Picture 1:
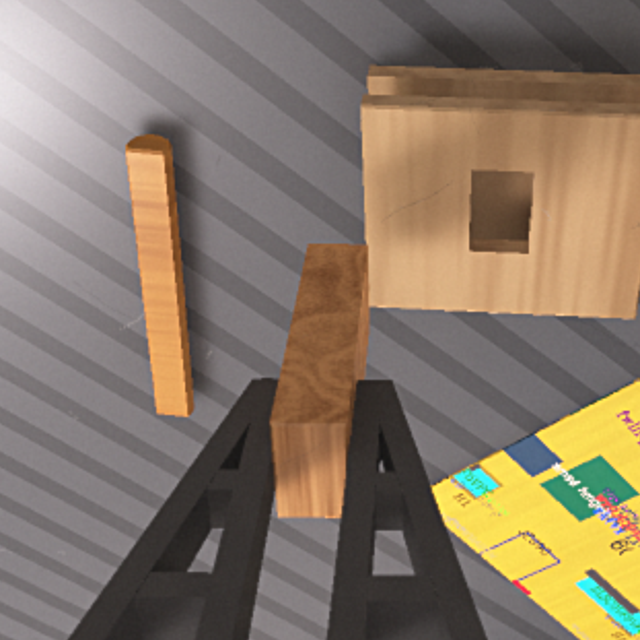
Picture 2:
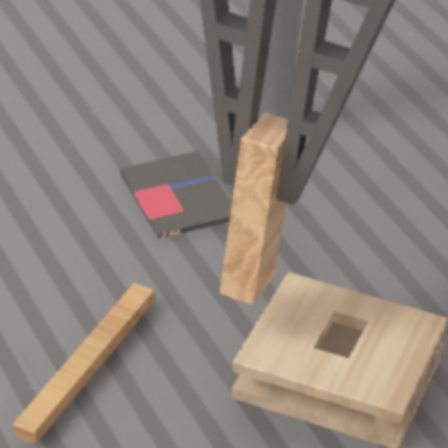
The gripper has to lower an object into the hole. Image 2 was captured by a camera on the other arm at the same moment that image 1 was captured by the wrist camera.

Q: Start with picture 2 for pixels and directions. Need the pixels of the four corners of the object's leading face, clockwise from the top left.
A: (241, 265), (273, 276), (252, 305), (219, 294)
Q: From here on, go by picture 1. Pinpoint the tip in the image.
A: (339, 285)
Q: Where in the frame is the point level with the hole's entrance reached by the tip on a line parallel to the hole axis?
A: (349, 237)
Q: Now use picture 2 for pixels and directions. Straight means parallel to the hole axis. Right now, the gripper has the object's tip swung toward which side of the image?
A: Left
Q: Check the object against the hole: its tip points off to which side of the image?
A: Left
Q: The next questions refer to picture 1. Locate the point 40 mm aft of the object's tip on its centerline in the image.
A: (312, 465)
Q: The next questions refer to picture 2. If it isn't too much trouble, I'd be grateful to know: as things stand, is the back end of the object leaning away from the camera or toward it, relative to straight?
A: Away
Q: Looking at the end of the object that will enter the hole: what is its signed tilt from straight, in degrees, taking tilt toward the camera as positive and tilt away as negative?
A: 6°
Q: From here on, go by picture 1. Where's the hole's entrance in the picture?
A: (500, 212)
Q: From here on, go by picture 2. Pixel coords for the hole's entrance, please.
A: (341, 334)
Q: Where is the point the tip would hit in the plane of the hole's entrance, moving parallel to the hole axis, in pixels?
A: (245, 322)
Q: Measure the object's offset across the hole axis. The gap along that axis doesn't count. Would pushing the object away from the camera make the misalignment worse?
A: Yes
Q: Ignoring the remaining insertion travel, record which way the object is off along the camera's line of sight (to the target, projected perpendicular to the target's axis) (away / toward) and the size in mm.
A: Away, 2.0 mm
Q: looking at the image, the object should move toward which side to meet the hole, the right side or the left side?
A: the right side
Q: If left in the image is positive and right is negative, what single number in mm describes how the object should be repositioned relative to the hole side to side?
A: -23.3 mm
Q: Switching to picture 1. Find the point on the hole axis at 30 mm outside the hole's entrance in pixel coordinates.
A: (497, 345)
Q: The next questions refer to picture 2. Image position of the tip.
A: (247, 285)
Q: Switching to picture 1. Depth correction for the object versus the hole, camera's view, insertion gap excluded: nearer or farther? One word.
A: nearer
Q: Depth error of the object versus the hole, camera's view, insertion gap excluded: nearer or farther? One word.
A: farther
